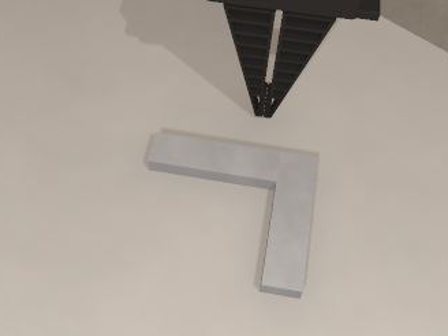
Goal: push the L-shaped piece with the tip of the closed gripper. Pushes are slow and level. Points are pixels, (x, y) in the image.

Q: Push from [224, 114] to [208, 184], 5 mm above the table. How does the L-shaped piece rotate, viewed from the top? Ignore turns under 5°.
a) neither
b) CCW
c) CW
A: b
